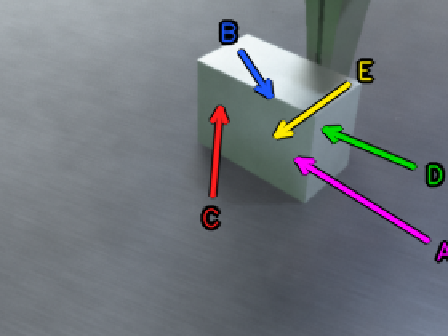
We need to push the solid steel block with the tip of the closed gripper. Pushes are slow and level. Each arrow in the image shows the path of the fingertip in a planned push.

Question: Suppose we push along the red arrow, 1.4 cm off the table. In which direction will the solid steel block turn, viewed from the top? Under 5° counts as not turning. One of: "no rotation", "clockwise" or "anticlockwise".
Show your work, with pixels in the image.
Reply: The push goes from (212, 195) to (220, 108).
In the image, it goes mostly up.
The center of mass is at (274, 114). Projected to the push's height, it's at (273, 127).
The push's line passes left of the center of mass.
Pushing up, left of the center of mass, turns it clockwise.
Answer: clockwise
